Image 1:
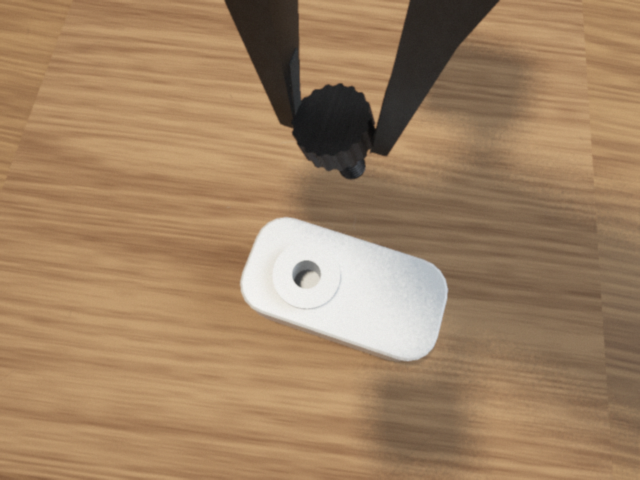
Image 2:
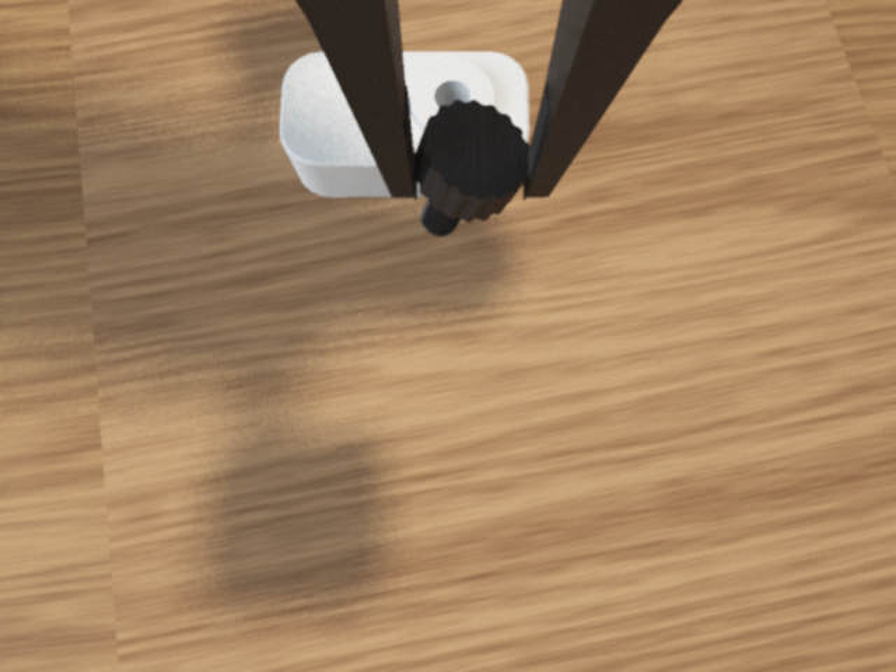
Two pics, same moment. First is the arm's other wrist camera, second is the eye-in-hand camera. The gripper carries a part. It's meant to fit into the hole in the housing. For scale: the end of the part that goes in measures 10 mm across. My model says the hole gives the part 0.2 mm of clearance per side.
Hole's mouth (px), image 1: (306, 274)
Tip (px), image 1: (352, 167)
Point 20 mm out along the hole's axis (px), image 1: (305, 260)
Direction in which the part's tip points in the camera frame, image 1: [0.27, 0.28, 0.92]
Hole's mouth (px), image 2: (452, 96)
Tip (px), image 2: (438, 220)
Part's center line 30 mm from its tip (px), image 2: (474, 154)
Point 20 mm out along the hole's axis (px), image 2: (452, 48)
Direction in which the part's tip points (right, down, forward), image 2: [-0.27, 0.28, 0.92]
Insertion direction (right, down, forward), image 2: [0.00, 0.20, 0.98]
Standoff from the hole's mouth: 8 mm
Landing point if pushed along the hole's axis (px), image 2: (438, 231)
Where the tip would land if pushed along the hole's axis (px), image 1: (350, 176)
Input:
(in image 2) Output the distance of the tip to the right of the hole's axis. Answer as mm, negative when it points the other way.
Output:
-4
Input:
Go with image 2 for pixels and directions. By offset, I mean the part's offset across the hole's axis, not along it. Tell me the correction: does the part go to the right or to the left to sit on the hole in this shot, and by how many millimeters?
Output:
To the right, 4 millimeters
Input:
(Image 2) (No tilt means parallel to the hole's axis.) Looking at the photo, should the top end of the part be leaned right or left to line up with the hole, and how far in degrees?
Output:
Left, 16°
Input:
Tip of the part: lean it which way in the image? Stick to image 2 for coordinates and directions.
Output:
Right
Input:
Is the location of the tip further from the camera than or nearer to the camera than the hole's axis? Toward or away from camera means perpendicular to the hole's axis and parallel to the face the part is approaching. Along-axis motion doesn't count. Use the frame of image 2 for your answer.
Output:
Nearer
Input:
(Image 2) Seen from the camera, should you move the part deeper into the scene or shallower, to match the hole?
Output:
Deeper
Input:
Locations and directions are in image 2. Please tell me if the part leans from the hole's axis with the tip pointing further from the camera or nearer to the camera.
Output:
Nearer
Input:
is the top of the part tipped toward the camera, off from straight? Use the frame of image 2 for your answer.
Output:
no
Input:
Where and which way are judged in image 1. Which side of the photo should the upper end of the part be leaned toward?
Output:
The right.
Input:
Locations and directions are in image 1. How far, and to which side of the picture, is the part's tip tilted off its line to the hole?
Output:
17° to the right
